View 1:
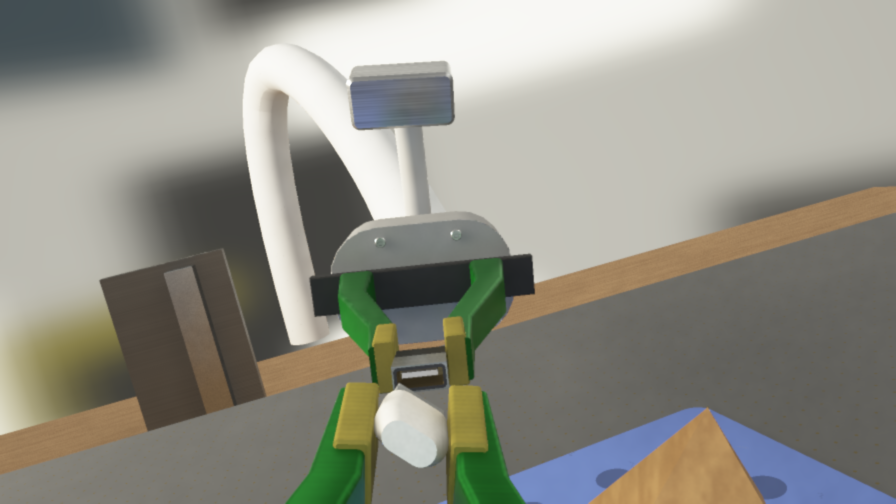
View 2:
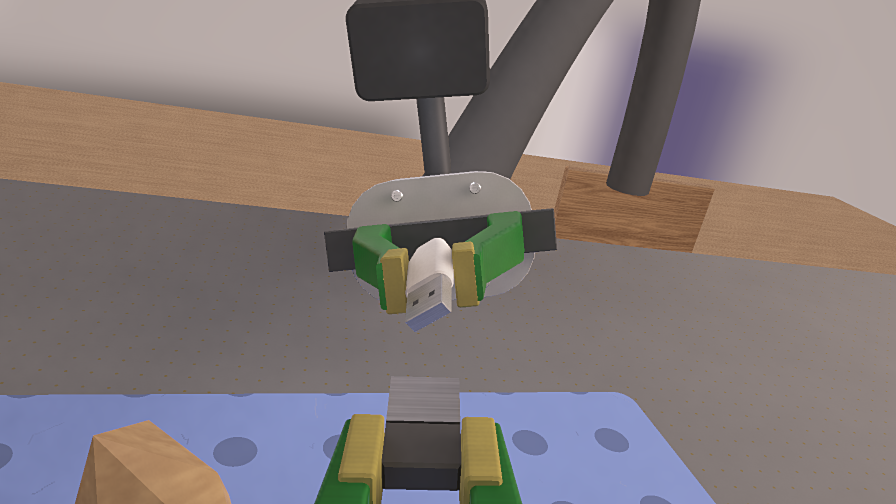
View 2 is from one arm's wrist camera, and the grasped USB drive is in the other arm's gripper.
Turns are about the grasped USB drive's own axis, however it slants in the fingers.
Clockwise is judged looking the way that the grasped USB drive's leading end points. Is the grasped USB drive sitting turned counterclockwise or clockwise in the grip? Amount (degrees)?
clockwise, 30 deg

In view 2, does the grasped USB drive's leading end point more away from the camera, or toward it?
toward

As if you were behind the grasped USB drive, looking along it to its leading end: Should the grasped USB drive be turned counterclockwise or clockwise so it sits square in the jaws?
counterclockwise
